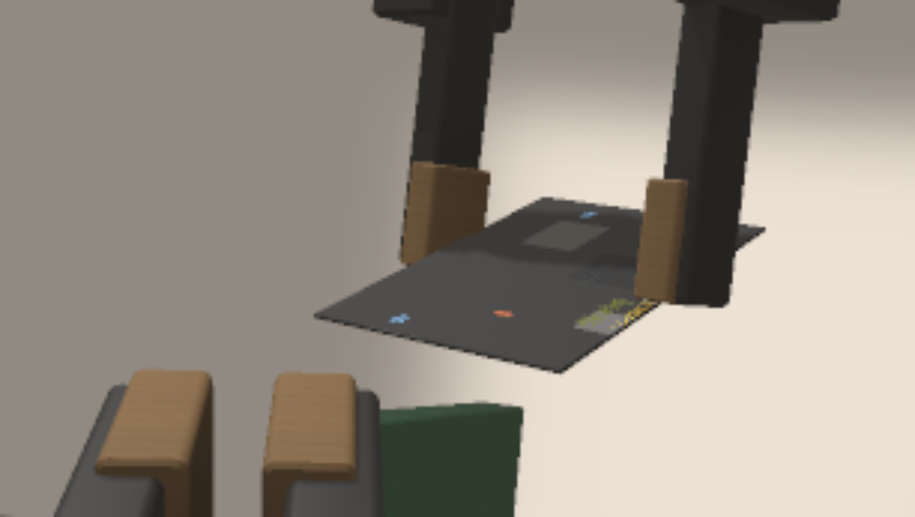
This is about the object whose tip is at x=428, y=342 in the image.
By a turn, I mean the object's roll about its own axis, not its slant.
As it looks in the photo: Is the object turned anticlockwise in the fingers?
no
